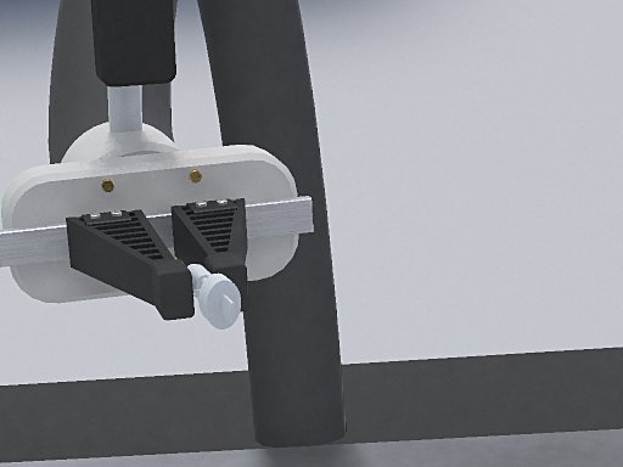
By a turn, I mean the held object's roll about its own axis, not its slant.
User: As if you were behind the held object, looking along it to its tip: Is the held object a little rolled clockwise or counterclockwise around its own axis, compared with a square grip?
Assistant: counterclockwise

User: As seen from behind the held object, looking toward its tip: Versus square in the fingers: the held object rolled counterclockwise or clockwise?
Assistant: counterclockwise

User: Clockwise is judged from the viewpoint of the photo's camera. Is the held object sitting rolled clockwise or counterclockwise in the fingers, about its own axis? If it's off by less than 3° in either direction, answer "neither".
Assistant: clockwise

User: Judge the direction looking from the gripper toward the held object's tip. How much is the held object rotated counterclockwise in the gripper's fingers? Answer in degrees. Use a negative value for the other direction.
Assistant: +9.7
